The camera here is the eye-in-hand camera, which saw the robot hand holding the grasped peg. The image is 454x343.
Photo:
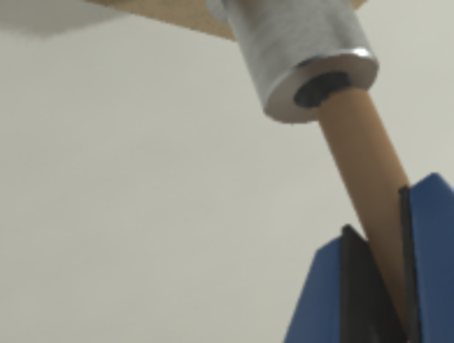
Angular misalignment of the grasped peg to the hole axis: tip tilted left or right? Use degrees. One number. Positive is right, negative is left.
0

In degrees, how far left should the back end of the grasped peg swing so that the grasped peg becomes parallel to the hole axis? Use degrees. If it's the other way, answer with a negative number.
0

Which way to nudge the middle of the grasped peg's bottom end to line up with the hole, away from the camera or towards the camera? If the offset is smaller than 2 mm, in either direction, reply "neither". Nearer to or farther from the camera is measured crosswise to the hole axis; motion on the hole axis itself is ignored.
towards

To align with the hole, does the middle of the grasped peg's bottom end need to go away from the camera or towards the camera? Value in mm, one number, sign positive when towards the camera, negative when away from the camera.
3.7

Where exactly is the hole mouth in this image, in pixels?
[323, 89]

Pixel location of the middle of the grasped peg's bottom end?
[340, 98]

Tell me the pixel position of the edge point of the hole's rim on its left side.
[294, 102]

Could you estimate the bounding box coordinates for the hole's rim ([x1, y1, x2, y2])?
[293, 71, 351, 108]

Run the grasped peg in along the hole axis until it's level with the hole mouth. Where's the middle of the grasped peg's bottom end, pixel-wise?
[339, 97]

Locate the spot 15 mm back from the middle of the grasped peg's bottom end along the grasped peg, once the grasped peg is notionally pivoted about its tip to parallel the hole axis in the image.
[383, 199]

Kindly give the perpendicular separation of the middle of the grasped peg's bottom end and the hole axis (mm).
4.0
